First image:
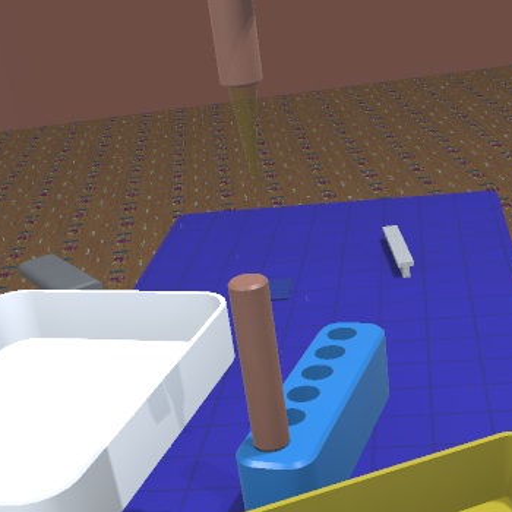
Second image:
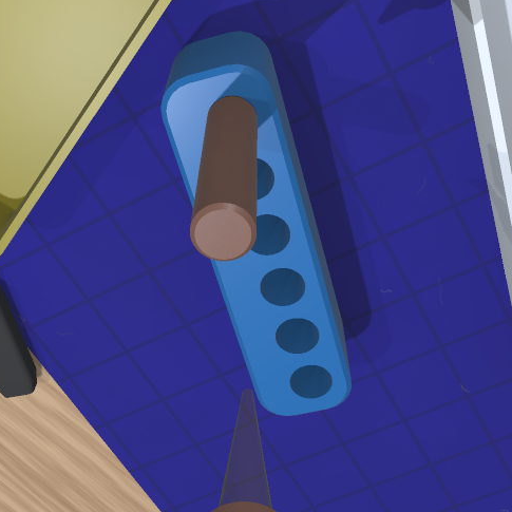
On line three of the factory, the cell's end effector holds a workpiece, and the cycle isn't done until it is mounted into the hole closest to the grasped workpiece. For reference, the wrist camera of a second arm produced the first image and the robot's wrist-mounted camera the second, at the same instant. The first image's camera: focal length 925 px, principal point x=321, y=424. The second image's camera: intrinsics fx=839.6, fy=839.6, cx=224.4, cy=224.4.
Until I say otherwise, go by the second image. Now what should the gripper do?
It's lined up and straight, so slide it straight in.
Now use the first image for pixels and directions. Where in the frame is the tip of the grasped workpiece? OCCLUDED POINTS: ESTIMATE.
x=255, y=182
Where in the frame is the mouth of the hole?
x=288, y=417
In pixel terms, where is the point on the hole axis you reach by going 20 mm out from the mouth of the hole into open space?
x=281, y=369
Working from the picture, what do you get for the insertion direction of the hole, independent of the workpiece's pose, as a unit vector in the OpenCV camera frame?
[0.10, 0.86, 0.51]
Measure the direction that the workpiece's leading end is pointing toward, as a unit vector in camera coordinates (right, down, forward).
[0.10, 0.86, 0.51]
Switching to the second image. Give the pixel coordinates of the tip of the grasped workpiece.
x=247, y=392
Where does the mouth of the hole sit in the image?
x=250, y=179
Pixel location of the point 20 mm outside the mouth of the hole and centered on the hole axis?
x=249, y=213
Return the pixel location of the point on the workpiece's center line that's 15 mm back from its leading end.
x=246, y=452
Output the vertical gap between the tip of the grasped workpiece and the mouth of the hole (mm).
87.8
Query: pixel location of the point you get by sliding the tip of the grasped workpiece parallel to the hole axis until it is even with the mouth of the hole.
x=251, y=180
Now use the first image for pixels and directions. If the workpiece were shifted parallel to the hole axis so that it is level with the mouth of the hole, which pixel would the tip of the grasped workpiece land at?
x=287, y=416
